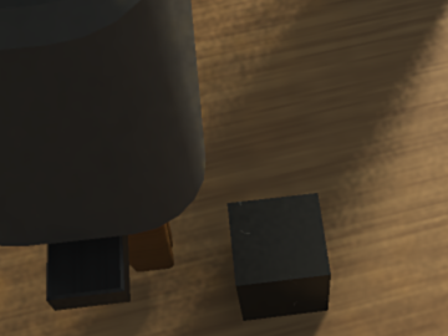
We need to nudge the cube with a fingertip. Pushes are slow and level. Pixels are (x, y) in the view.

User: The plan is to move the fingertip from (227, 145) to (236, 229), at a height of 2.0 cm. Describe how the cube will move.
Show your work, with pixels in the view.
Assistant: In the view, it goes mostly down.
The center of mass is at (279, 258). Projected to the push's height, it's at (278, 247).
The push's line passes left of the center of mass.
Pushing down, left of the center of mass, turns it counterclockwise.
Answer: It slides, and turns counterclockwise by about 25° (seen from above).
